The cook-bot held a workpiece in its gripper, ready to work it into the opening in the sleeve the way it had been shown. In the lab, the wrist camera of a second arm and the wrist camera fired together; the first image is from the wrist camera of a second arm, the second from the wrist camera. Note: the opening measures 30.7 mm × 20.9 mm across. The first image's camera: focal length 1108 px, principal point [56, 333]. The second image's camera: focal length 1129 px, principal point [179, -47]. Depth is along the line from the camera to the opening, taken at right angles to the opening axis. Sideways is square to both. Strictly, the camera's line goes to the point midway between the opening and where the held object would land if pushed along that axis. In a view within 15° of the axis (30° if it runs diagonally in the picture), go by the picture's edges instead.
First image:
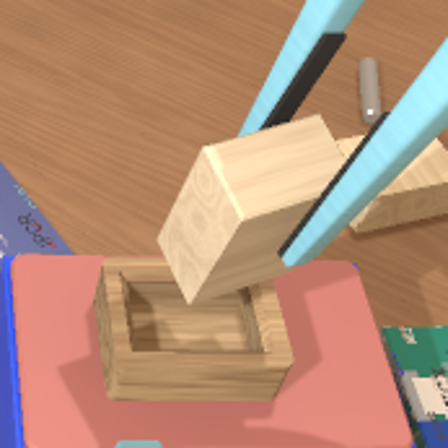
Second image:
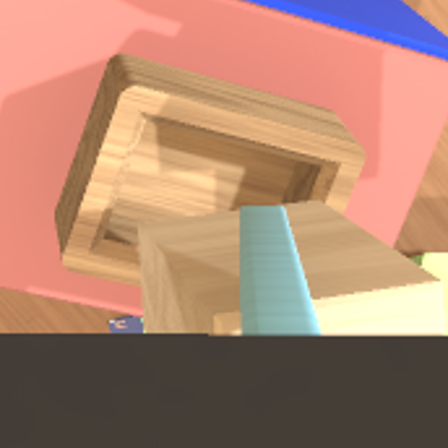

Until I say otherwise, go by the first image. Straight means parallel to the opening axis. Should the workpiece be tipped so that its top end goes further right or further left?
left

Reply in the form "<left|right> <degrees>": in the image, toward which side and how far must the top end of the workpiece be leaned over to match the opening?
left 6

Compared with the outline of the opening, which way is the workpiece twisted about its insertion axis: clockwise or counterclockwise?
It's twisted counterclockwise.

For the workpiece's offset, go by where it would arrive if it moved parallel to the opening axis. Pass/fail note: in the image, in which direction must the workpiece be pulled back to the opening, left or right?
Left

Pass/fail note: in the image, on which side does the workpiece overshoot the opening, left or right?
Right

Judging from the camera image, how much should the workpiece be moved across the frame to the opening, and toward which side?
1.9 mm toward the left

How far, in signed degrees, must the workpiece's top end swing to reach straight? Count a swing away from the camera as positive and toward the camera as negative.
+12°

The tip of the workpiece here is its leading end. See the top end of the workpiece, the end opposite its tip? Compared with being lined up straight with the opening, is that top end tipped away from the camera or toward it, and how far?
Toward the camera, 12 degrees.

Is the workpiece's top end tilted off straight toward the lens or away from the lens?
Toward the lens, 12 degrees.

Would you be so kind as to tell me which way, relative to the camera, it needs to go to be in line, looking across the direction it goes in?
Toward the camera
